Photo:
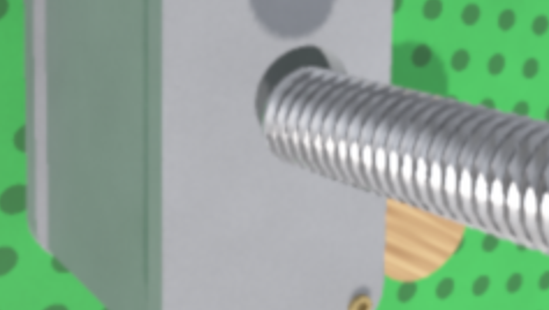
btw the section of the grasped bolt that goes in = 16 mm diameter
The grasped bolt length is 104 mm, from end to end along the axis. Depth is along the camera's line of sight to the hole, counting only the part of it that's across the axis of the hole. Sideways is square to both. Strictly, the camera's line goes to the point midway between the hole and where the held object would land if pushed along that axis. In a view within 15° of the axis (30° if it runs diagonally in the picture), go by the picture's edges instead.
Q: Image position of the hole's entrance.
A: [303, 94]
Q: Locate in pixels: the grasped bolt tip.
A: [304, 115]
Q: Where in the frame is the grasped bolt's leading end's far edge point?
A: [337, 131]
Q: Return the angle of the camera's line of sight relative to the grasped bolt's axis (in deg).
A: 35 deg
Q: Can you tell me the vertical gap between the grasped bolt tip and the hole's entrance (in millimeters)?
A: 12.2 mm
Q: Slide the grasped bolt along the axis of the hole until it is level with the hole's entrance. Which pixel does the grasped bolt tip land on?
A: [267, 96]
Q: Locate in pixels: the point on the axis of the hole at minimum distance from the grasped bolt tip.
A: [340, 112]
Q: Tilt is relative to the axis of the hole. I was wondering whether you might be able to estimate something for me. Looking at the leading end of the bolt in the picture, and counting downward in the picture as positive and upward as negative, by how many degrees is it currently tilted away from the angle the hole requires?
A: +6°
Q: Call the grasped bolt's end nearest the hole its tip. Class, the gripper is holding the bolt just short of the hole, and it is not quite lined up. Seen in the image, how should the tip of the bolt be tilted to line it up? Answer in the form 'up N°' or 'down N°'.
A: up 6°
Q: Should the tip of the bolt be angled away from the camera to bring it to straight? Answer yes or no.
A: yes
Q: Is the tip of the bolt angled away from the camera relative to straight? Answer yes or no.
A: no
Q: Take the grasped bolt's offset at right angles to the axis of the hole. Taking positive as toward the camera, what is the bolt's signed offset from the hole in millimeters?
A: +5.8 mm
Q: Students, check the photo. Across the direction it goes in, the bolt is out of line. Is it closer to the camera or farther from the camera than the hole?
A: Closer
